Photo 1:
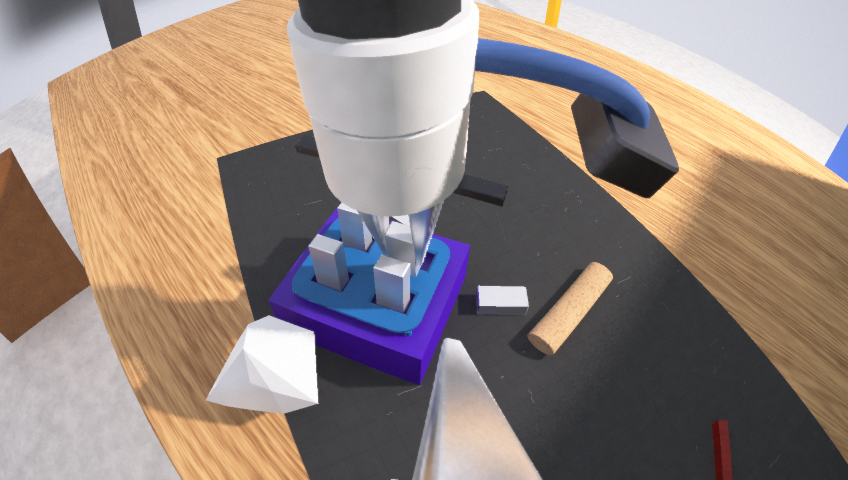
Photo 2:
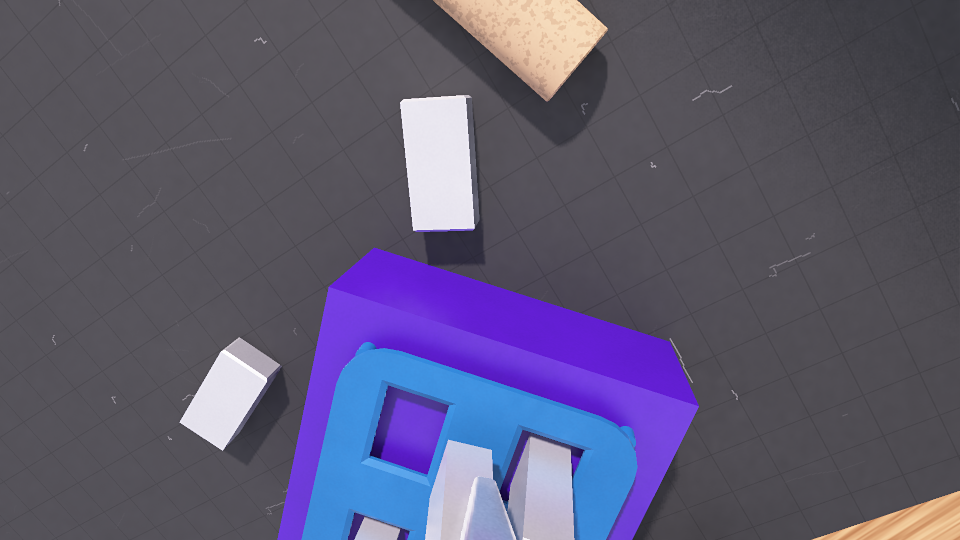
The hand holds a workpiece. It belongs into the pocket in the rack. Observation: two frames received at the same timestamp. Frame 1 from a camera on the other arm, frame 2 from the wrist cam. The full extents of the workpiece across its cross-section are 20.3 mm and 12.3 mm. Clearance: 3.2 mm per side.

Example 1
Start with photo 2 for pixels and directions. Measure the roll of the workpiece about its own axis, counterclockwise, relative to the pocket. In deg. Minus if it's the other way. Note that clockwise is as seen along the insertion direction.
0

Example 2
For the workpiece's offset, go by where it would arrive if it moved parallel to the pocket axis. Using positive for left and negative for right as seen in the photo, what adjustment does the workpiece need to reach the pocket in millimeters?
+17.9 mm

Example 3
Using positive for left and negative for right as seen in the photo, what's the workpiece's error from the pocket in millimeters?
-17.9 mm

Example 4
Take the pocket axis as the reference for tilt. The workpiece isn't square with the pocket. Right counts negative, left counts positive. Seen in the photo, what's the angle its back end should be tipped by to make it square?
8°
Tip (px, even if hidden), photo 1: [405, 266]
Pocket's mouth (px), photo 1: [414, 256]
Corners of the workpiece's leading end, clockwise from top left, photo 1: [396, 257], [420, 264], [415, 276], [391, 268]
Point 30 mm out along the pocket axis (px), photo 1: [415, 228]
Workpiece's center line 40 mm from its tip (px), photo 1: [402, 233]
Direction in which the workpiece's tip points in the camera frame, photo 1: [0.01, 0.58, 0.81]
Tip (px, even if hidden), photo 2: [460, 472]
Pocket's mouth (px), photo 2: [406, 434]
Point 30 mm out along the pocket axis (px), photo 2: [374, 508]
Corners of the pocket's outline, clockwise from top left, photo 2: [386, 387], [448, 407], [425, 479], [367, 460]
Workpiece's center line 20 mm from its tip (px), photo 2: [458, 528]
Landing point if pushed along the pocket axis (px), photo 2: [465, 453]
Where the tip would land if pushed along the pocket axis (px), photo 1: [405, 273]
